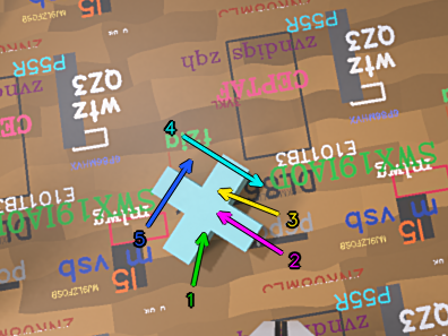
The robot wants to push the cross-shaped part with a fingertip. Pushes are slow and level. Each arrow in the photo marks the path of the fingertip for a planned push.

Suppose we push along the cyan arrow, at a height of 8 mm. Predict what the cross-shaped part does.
It slides, and turns clockwise by about 45° (seen from above).
